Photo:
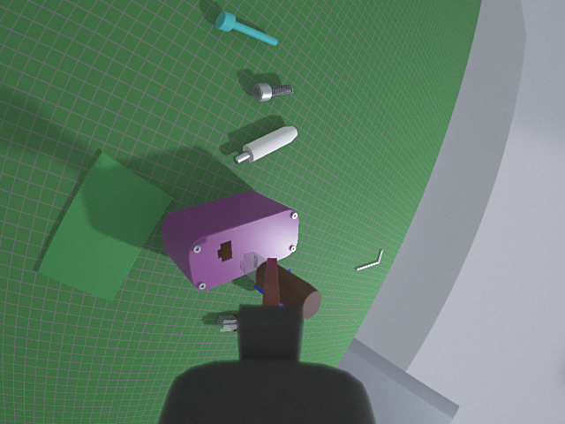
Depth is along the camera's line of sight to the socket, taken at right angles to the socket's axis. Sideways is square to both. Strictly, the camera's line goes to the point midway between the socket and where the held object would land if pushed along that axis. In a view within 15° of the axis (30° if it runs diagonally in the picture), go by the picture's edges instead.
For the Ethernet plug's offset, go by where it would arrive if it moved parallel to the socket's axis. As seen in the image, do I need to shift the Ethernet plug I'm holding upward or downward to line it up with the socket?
downward
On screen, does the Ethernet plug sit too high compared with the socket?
Yes
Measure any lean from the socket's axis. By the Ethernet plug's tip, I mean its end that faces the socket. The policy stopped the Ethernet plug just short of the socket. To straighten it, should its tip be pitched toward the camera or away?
Its tip should be pitched toward the camera.
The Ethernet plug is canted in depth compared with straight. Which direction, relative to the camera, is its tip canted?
Away from the camera
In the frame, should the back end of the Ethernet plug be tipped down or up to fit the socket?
down
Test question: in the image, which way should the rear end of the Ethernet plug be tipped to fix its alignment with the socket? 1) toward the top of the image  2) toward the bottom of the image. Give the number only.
2
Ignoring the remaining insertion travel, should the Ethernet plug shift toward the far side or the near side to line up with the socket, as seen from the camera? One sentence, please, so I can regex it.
It should shift toward the near side.
